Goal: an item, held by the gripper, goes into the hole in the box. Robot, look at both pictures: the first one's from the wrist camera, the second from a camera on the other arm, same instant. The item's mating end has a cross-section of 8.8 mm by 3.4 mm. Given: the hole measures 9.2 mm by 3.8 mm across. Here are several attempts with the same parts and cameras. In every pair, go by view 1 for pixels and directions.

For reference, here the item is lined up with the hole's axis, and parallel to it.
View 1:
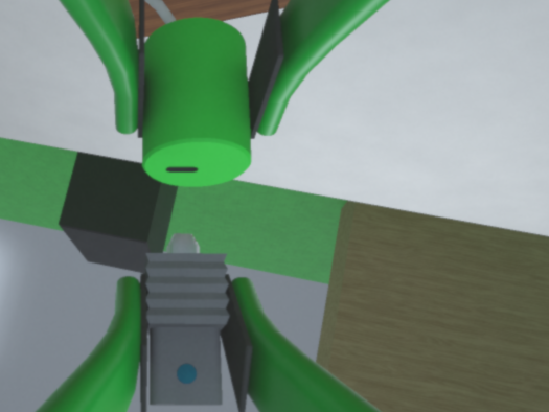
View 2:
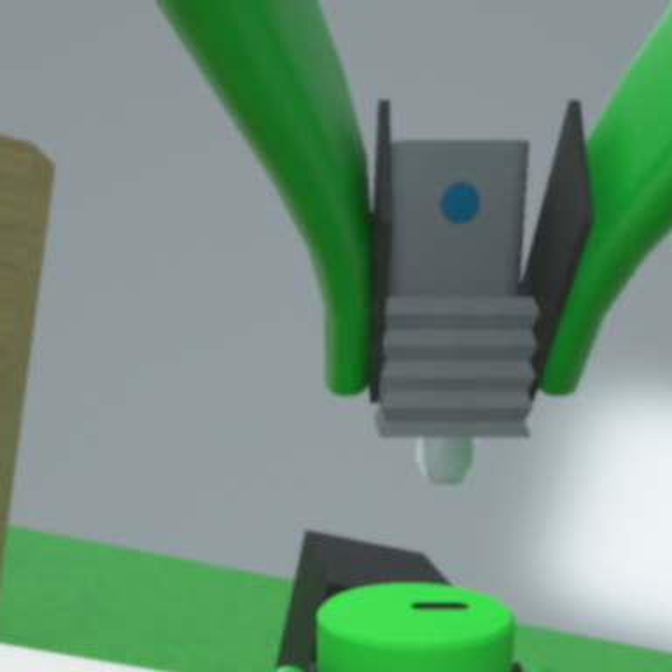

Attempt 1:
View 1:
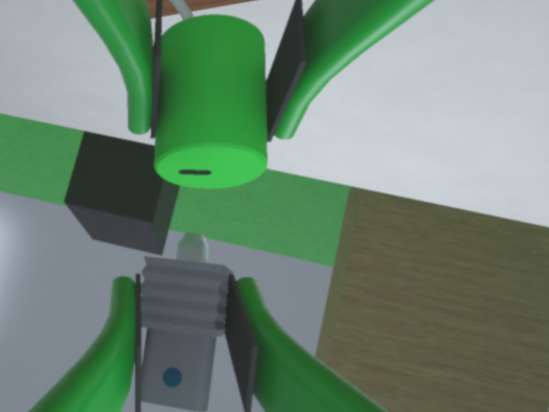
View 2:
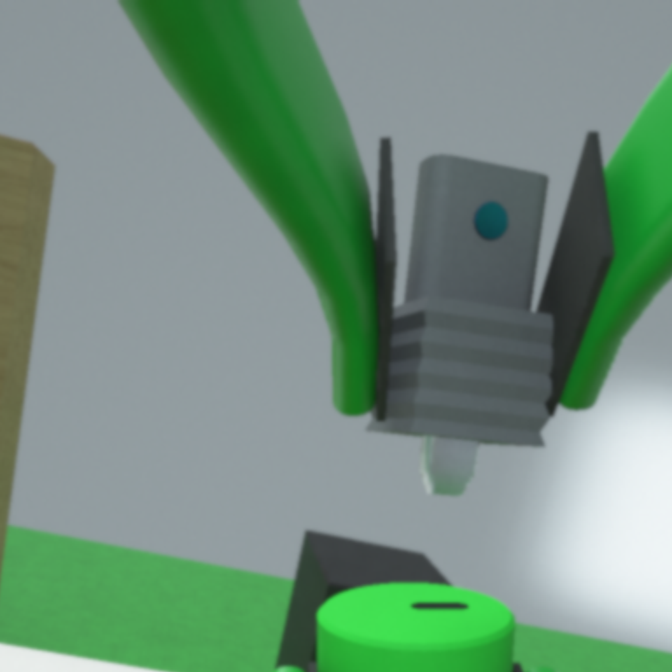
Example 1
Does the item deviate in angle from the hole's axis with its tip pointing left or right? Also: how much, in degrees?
Right, 7°

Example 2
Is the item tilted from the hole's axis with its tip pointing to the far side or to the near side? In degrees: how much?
Near side, 9°

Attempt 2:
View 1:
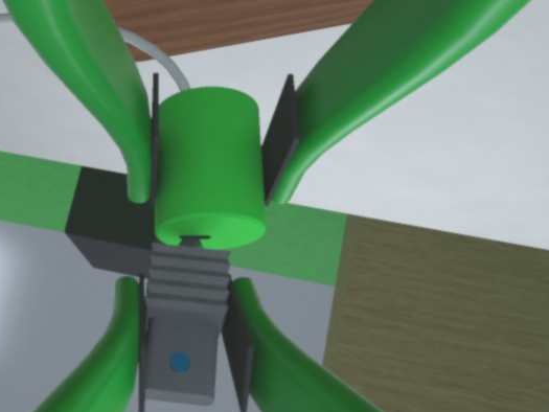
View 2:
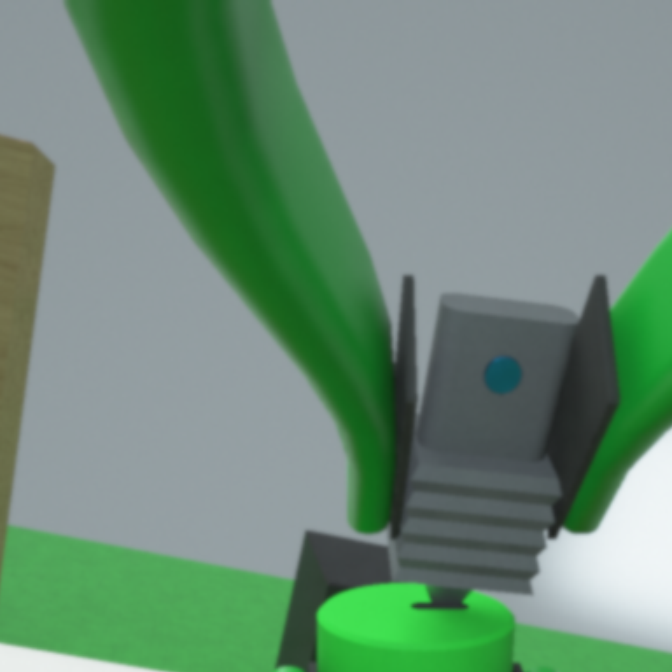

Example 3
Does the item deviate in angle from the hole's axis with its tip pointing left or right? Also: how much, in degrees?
Right, 5°

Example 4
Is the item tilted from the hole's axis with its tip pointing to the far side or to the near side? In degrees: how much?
Far side, 15°

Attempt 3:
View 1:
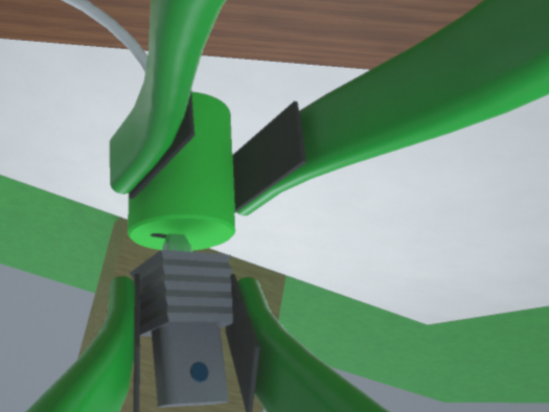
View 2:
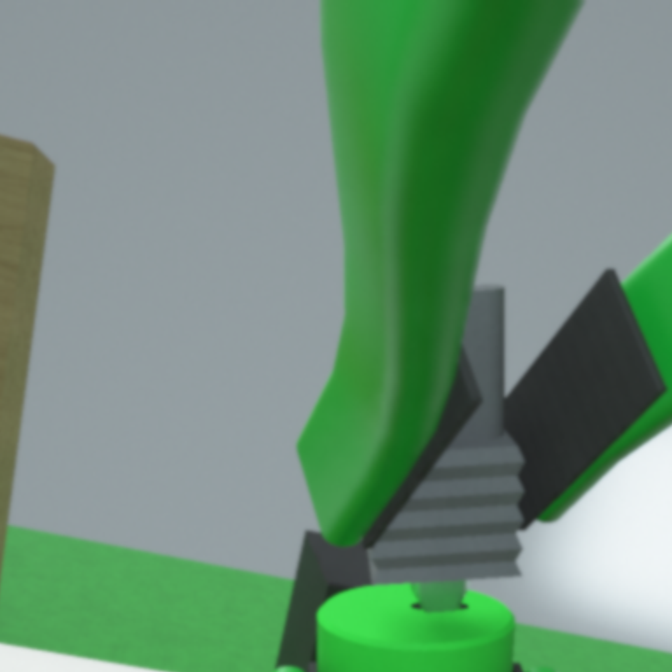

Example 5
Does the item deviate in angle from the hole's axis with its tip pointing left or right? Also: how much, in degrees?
Left, 5°

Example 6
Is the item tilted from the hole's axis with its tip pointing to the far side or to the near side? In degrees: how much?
Far side, 1°

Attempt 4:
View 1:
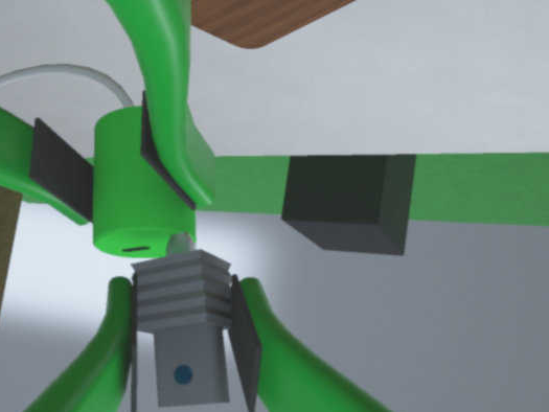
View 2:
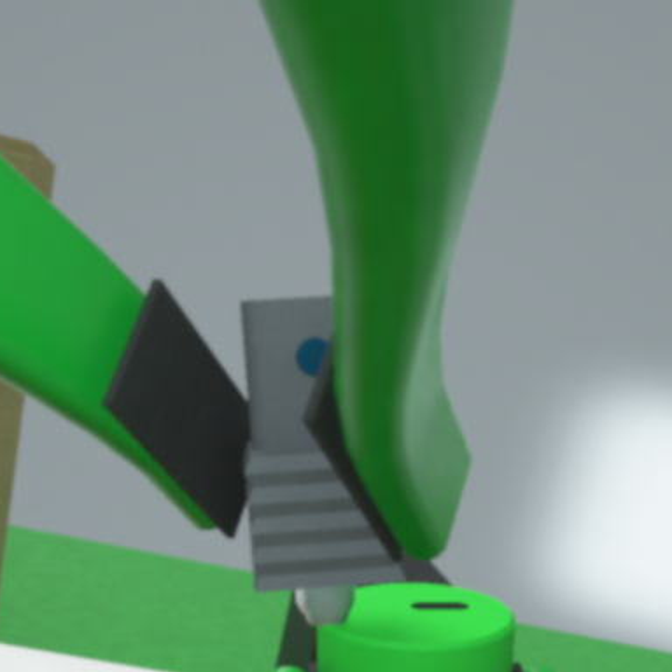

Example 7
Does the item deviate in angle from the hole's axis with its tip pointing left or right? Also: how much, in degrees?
Left, 3°

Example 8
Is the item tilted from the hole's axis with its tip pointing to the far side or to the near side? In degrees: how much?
0°
